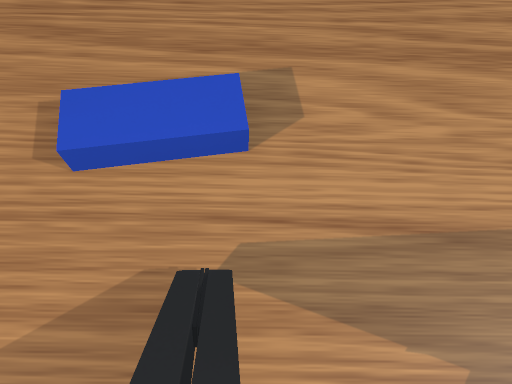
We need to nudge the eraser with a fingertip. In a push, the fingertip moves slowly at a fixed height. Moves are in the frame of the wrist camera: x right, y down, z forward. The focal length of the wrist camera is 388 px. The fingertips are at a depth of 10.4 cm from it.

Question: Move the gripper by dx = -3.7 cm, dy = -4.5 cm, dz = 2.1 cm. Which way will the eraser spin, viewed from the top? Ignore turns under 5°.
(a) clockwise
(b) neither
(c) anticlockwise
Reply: a
